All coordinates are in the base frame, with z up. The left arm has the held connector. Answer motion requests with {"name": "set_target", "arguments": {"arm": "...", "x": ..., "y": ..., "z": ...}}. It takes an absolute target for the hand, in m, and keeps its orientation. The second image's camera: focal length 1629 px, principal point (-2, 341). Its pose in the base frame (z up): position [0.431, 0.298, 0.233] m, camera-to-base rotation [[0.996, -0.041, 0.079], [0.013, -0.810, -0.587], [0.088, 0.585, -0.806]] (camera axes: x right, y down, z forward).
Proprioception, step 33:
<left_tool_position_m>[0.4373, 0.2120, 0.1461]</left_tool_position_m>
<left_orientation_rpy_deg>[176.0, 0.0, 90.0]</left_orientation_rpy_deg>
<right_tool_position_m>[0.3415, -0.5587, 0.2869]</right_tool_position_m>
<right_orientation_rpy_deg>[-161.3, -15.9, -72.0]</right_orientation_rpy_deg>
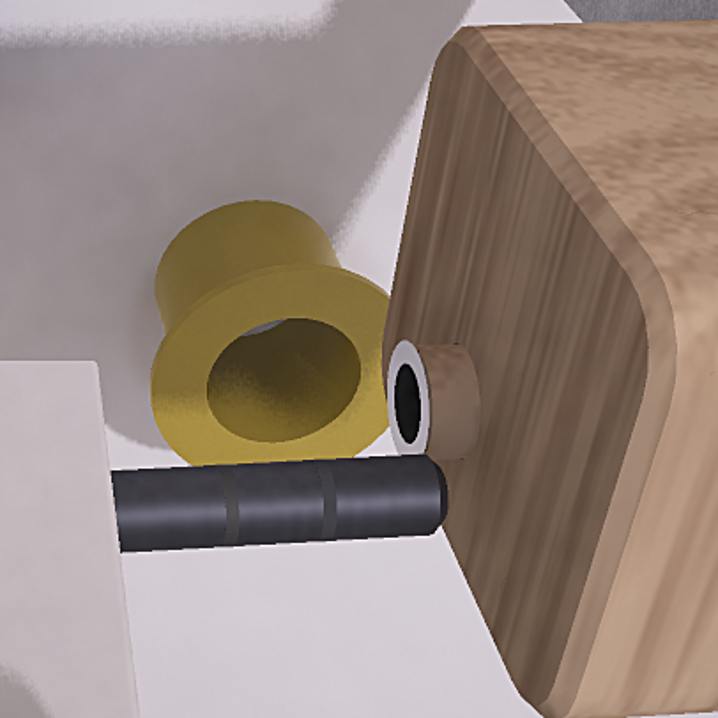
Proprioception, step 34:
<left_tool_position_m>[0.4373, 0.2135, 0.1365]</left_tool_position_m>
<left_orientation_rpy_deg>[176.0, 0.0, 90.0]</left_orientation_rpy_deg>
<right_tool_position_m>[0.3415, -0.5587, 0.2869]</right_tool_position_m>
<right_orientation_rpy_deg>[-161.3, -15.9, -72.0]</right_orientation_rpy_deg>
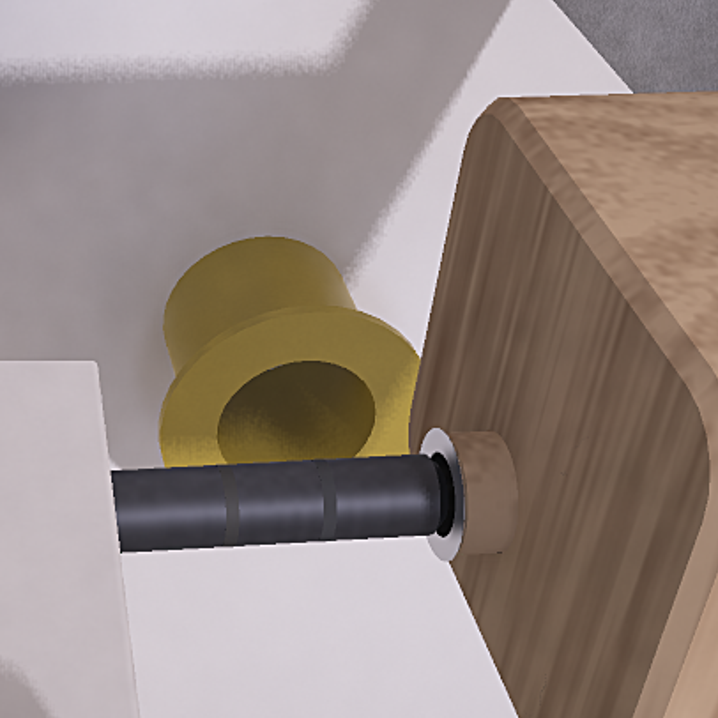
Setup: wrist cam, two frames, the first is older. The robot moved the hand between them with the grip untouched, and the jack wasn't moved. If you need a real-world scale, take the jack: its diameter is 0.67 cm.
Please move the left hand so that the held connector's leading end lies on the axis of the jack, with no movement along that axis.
{"name": "set_target", "arguments": {"arm": "left", "x": 0.4373, "y": 0.2134, "z": 0.1365}}
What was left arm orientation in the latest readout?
[176.0, 0.0, 90.0]
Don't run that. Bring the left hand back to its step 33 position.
{"name": "set_target", "arguments": {"arm": "left", "x": 0.4373, "y": 0.2120, "z": 0.1461}}
